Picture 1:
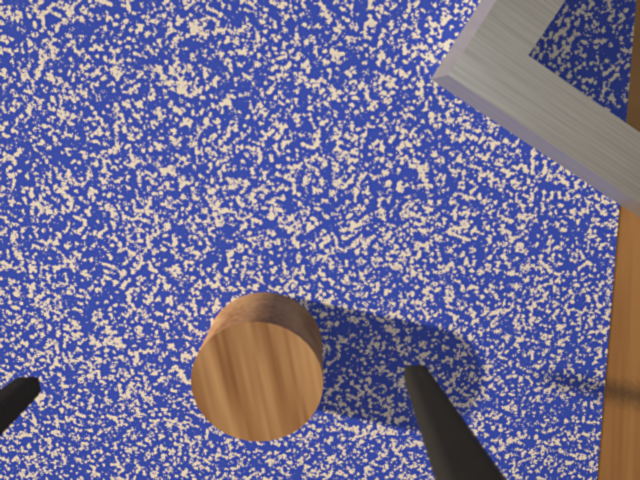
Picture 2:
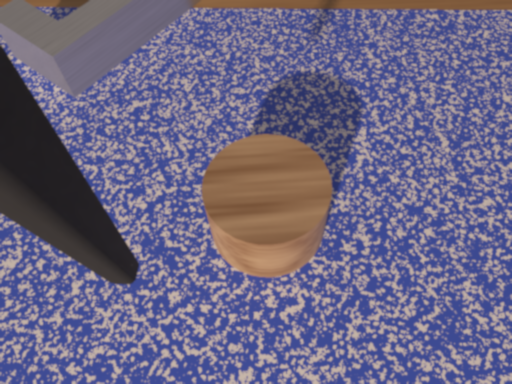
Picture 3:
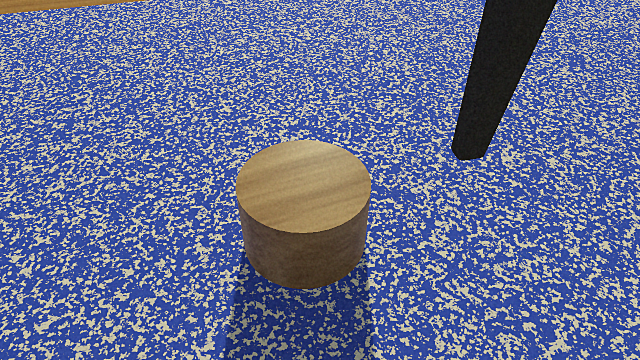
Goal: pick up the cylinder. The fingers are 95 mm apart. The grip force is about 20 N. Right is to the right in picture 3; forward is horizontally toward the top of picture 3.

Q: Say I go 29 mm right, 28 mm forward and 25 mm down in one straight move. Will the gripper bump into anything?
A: No
